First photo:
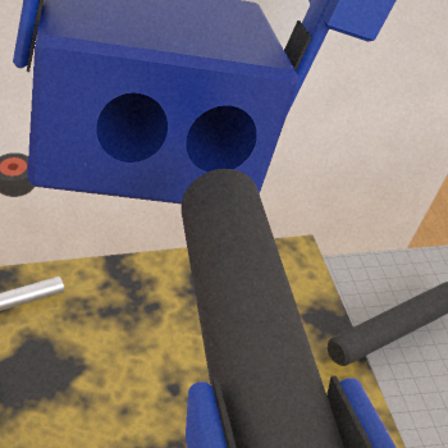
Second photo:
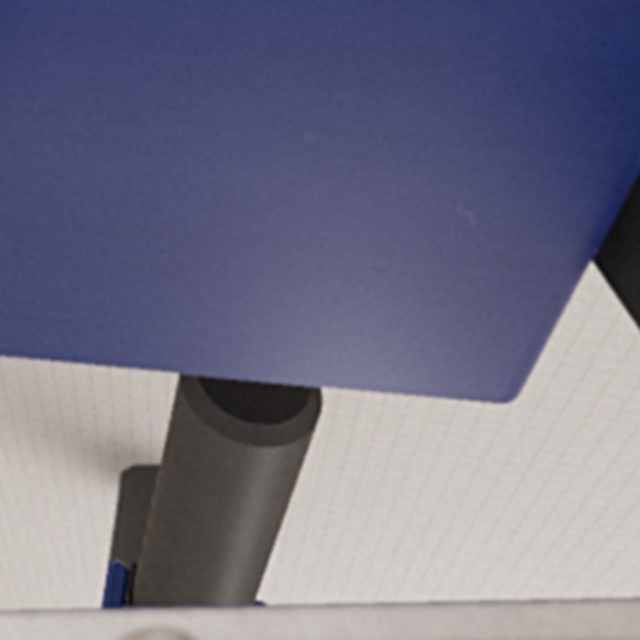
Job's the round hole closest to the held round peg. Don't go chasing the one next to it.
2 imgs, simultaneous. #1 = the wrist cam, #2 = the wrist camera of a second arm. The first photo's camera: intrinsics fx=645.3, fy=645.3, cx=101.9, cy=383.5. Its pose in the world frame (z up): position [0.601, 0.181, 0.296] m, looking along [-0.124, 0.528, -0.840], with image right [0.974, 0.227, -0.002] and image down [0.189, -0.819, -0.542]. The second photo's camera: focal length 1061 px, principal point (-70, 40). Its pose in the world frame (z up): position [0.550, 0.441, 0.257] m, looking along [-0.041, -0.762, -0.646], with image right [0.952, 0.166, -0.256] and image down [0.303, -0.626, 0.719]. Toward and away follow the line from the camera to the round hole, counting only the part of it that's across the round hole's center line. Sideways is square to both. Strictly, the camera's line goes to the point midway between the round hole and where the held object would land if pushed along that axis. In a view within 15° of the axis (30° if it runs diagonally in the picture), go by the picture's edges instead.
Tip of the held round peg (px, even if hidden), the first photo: (218, 200)
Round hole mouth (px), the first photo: (221, 140)
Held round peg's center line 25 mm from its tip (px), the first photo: (233, 260)
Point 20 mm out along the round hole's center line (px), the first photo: (232, 177)
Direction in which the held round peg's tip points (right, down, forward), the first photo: [-0.01, -0.73, 0.69]
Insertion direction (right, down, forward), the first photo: [-0.01, -0.73, 0.69]
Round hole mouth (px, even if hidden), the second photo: (325, 258)
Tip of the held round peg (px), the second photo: (252, 375)
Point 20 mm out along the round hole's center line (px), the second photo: (294, 361)
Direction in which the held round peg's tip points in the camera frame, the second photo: [-0.01, -0.80, -0.60]
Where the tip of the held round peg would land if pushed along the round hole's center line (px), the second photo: (290, 238)
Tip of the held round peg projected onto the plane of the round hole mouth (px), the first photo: (205, 148)

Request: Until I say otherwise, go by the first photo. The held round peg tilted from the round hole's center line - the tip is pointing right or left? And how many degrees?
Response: 0°

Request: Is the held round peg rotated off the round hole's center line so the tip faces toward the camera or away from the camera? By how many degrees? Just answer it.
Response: 0°

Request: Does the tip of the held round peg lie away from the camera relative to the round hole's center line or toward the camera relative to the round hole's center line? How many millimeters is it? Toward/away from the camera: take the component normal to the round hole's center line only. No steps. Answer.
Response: Away, 0.5 mm

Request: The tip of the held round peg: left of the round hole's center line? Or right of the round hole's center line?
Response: Left

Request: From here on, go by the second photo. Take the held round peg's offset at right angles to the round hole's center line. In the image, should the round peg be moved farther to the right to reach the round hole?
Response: Yes
